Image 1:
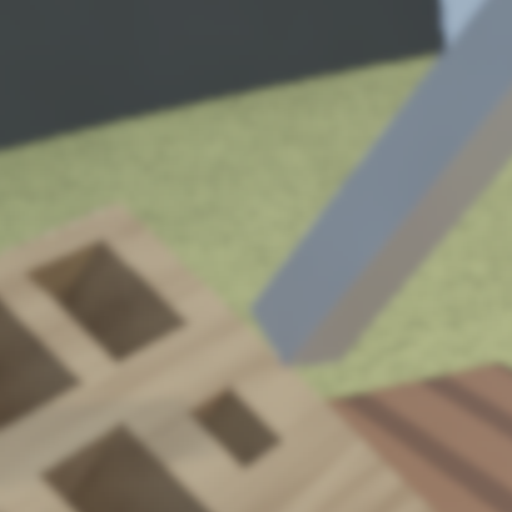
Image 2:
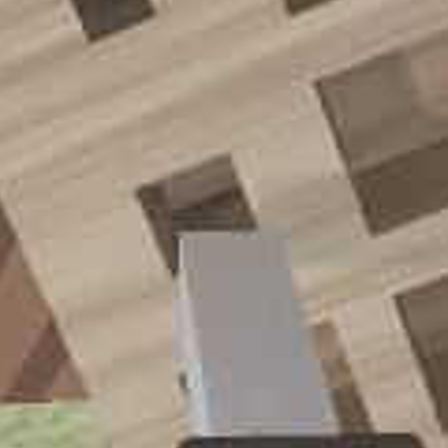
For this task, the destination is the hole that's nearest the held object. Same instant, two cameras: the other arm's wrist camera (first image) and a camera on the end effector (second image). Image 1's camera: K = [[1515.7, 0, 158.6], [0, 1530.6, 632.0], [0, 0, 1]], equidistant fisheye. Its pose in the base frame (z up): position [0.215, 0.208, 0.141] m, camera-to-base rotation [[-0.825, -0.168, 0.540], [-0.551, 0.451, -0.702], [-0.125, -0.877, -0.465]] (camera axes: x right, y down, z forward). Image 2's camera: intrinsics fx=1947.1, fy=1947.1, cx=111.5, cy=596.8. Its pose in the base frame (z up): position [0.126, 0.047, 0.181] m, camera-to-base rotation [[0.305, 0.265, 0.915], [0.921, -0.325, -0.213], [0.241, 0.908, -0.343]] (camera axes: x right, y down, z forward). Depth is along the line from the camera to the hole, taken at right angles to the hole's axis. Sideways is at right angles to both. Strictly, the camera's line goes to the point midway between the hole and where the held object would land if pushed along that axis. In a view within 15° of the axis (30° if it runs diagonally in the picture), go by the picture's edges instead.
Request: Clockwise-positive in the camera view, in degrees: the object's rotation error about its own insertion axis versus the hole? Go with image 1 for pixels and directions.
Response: 22.0°

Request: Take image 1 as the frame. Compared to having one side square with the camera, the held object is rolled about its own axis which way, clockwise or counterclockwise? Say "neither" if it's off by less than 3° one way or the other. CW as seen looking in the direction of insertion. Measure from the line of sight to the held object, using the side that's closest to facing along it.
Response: clockwise

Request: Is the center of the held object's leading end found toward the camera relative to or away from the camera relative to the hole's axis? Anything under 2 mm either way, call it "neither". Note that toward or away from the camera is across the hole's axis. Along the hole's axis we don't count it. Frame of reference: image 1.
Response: toward

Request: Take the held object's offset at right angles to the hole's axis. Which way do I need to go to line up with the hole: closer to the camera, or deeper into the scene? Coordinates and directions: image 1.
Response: Deeper into the scene.

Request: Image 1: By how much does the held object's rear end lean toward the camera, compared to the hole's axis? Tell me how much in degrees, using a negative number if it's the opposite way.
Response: 3.3
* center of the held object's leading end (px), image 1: [294, 335]
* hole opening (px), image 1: [237, 426]
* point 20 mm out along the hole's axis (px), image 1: [303, 342]
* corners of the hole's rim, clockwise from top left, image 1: [188, 412], [230, 385], [284, 440], [244, 469]
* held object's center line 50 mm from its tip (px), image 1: [488, 93]
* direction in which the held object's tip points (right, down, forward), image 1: [-0.44, 0.50, 0.75]
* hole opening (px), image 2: [200, 217]
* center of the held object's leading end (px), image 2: [227, 278]
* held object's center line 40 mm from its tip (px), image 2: [256, 409]
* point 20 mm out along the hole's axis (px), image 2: [202, 273]
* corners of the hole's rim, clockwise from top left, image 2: [134, 190], [228, 153], [264, 243], [172, 279]
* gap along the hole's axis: 21.5 mm
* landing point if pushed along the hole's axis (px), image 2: [223, 218]
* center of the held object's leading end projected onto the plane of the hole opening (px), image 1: [223, 426]
